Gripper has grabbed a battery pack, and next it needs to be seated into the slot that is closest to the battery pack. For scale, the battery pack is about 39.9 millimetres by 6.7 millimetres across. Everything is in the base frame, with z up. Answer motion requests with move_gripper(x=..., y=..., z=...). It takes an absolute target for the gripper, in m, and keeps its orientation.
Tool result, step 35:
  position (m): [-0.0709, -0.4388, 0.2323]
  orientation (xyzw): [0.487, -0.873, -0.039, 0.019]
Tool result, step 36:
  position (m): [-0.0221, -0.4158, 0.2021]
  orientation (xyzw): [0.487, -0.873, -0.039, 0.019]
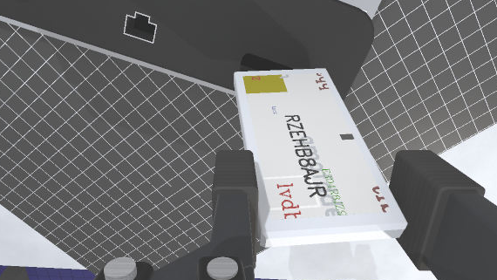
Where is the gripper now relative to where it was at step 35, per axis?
[0.0488, 0.0230, -0.0302]
